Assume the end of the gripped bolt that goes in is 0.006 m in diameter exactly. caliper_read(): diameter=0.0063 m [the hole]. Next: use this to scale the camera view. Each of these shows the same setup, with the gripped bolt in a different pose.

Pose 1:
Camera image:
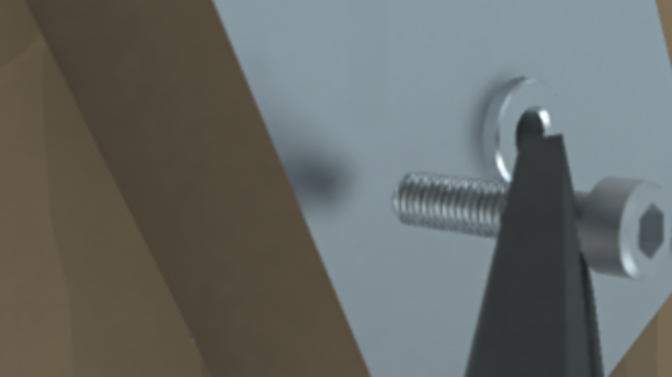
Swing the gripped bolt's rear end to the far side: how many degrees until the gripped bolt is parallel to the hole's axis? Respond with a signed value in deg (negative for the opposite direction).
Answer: -2
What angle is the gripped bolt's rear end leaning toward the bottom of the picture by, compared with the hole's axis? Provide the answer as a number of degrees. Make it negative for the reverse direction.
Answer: -2
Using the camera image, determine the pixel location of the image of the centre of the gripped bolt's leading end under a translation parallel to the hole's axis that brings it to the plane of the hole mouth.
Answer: [382, 192]

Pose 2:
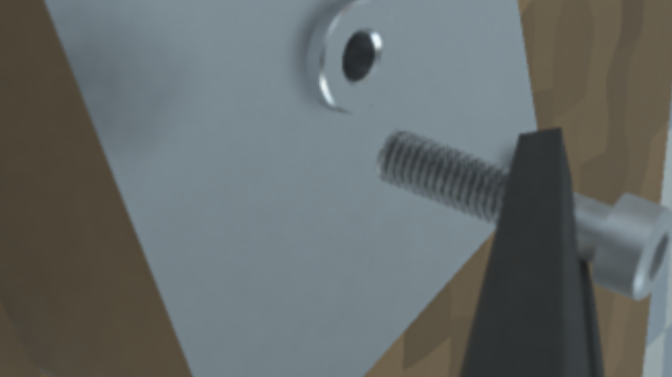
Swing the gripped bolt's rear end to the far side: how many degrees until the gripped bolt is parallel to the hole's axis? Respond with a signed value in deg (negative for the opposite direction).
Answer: -10
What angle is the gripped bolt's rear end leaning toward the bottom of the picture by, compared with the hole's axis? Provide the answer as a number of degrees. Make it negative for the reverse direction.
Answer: 6
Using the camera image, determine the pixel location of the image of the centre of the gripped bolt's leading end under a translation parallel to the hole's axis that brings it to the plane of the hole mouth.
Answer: [271, 121]

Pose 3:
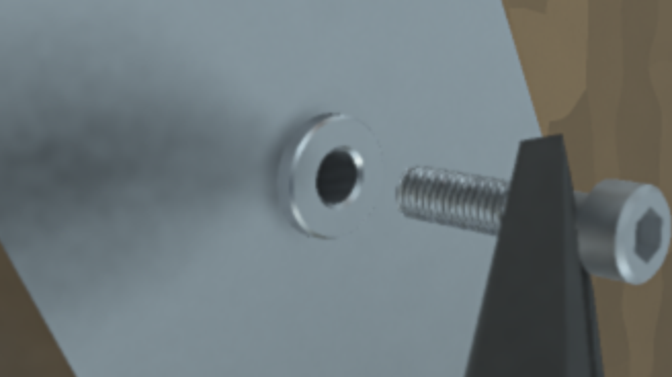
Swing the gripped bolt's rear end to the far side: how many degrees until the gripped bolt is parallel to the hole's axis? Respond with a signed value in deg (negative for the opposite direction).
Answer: 0
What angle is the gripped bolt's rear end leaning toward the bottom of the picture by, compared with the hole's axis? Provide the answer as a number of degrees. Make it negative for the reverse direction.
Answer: 0
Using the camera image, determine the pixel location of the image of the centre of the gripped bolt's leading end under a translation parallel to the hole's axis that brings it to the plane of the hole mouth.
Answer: [340, 177]

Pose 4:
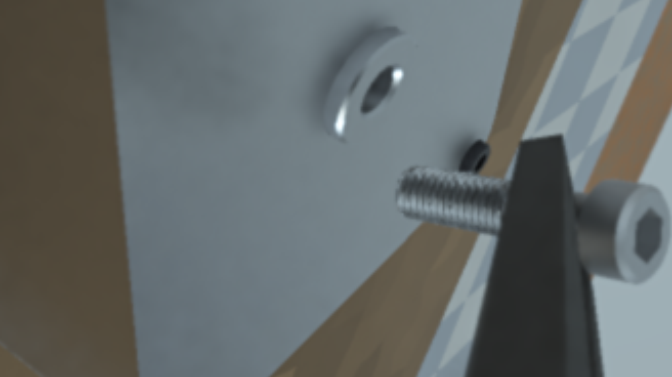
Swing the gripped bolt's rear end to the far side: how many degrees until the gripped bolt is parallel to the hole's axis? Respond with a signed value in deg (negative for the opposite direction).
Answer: 26
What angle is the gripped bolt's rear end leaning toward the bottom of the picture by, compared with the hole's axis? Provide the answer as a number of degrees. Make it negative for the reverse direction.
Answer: -17
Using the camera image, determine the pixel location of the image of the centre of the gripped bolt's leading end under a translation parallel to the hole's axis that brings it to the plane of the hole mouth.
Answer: [338, 143]

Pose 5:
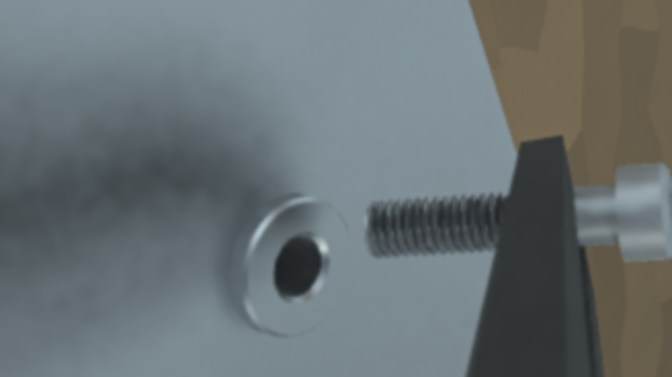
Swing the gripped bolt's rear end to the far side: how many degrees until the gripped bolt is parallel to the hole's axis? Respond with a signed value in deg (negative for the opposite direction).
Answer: -24
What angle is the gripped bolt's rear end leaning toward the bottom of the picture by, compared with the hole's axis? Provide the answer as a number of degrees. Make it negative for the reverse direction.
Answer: -16
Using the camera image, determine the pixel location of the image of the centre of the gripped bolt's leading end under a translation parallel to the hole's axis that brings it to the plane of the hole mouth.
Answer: [328, 219]

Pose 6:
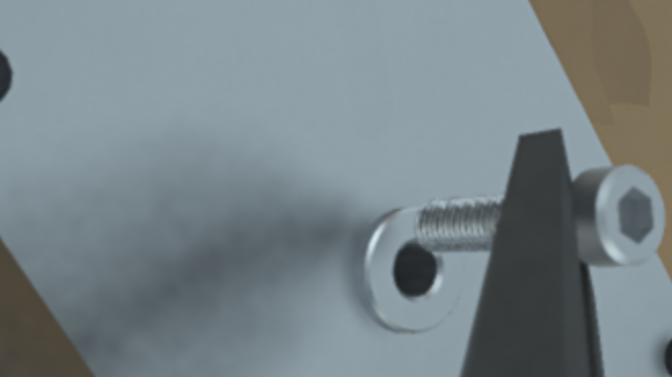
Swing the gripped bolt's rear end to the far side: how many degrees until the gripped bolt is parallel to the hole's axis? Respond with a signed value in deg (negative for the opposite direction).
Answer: 0
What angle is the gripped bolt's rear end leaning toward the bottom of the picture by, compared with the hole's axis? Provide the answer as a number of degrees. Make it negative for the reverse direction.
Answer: 0
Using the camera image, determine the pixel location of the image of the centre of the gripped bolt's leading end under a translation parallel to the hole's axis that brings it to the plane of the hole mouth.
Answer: [398, 227]
